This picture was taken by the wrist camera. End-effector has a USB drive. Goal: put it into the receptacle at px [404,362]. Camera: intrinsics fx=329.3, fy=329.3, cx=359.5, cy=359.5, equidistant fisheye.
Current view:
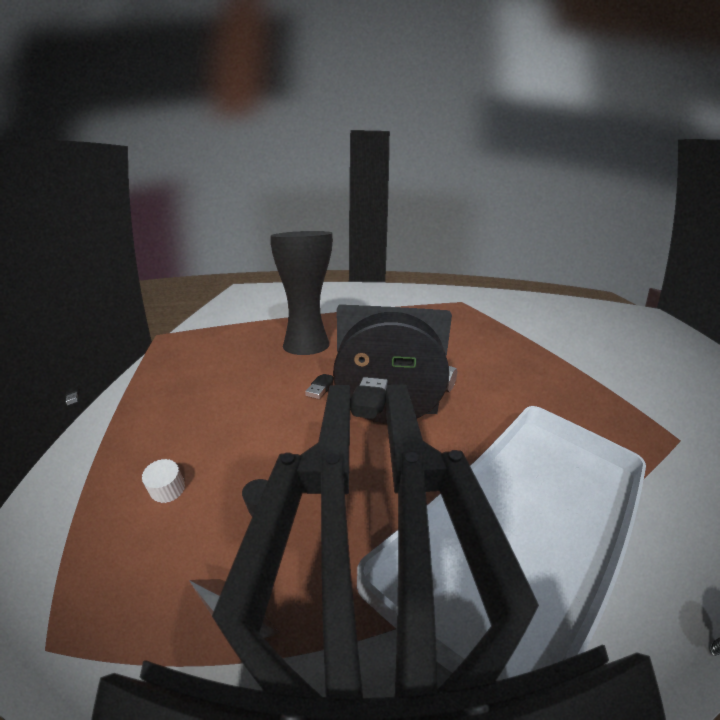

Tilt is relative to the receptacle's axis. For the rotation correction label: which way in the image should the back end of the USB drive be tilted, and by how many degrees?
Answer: Right, 6°
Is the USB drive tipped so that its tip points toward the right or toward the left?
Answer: Its tip points toward the right.
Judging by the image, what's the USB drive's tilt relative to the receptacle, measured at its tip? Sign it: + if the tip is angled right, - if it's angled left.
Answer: 6°
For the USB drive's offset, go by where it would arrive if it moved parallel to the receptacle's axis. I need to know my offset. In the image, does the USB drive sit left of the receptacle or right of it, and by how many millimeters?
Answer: Left of it, 15 mm
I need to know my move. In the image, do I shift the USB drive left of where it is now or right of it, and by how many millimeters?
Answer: Right of it, 15 mm
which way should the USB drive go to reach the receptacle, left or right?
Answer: right
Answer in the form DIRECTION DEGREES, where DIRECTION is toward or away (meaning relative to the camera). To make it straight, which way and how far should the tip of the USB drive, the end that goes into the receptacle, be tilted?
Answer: toward 6
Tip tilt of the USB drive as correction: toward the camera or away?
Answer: As correction, the tip should be tilted 6° toward the camera.
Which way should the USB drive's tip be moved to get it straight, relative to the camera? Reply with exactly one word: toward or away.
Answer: toward
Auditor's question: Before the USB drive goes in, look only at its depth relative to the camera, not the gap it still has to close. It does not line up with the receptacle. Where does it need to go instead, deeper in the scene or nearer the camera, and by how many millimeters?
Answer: Deeper in the scene, 8 mm
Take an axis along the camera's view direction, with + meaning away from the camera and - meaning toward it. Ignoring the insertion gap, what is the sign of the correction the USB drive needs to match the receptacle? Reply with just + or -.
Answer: +
